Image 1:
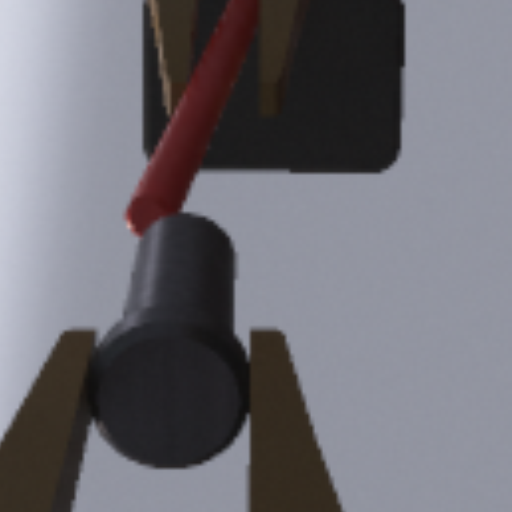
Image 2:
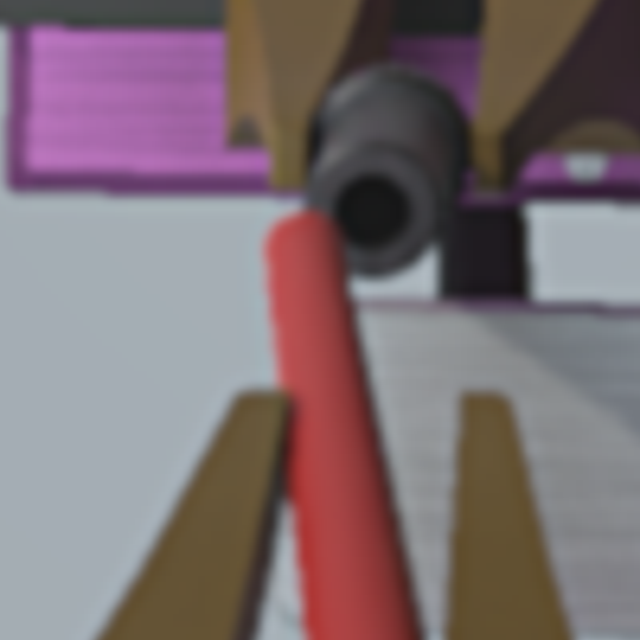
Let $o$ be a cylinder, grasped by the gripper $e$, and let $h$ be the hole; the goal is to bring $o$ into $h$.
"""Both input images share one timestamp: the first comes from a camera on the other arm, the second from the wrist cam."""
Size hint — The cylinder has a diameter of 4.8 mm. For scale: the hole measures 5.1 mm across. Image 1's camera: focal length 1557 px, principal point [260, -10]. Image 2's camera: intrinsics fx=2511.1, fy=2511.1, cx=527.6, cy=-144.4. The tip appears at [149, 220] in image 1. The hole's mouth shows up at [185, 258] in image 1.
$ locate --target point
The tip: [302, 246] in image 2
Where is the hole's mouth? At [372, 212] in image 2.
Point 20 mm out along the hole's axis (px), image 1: [195, 181]
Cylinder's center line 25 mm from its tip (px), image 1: [196, 117]
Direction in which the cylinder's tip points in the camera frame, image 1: [-0.13, 0.31, -0.94]
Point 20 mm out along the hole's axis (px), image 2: [349, 280]
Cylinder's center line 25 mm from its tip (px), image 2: [326, 391]
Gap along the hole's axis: 7.1 mm
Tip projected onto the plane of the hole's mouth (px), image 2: [313, 223]
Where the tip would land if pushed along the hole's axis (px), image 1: [143, 249]
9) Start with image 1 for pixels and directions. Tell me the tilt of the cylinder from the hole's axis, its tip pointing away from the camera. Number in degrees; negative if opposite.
+6
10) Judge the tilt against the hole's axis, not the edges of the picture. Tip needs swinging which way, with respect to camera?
Toward the camera.
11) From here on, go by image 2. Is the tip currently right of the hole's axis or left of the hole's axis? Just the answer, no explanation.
Left
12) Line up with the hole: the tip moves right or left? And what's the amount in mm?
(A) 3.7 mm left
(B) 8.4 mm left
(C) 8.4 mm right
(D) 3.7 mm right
D
